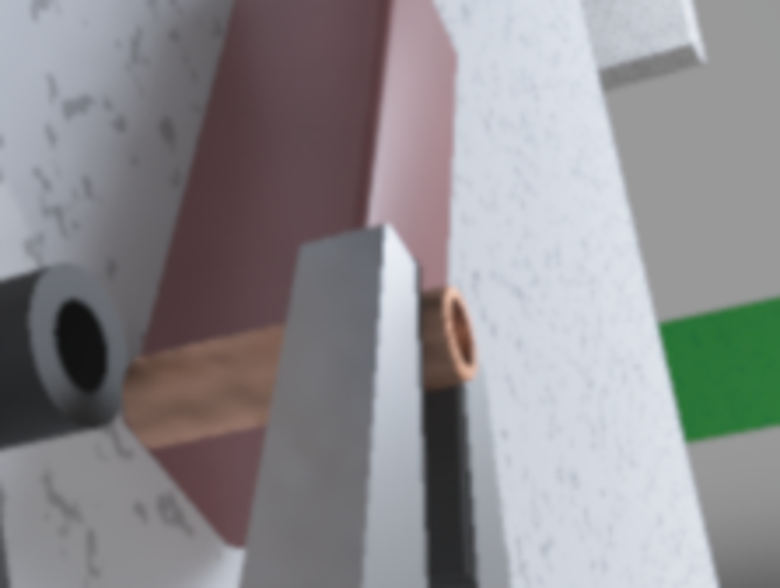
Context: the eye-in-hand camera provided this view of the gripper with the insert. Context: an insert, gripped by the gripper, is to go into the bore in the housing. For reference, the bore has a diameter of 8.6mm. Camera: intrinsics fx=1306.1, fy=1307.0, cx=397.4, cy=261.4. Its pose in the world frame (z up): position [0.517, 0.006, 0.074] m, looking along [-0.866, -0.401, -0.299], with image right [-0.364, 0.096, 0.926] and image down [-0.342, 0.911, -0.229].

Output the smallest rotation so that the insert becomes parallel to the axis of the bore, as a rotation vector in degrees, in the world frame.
[0, 0, 0]
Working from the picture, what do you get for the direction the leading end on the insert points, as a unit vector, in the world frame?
[0.01, 0.00, -1.00]
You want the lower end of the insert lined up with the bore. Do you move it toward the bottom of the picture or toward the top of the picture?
up
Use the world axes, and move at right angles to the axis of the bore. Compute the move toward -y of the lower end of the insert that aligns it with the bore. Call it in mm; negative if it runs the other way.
4
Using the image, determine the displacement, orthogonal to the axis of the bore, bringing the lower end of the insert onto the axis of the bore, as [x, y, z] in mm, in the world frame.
[5.5, -4.5, 0.0]
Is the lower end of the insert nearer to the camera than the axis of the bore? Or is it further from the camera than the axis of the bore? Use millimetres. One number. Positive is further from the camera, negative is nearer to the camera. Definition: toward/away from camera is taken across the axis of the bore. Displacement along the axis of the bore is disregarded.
3
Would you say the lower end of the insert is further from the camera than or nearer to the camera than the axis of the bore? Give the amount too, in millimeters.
further, 3 mm
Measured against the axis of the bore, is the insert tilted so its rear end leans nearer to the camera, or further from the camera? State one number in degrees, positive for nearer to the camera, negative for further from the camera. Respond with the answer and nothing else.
0
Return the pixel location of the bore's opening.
(82, 345)
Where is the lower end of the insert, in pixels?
(146, 402)
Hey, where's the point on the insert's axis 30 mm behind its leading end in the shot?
(461, 332)
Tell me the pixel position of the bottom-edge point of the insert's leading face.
(157, 447)
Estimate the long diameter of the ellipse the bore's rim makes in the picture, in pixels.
98 px
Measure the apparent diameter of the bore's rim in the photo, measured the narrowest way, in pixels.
52 px
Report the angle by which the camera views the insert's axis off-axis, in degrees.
61°
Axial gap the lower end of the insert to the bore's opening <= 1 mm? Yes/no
no
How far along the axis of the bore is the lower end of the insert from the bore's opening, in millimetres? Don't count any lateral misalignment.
3 mm
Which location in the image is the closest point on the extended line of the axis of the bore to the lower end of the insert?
(112, 337)
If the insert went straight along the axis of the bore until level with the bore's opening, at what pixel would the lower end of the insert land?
(116, 409)
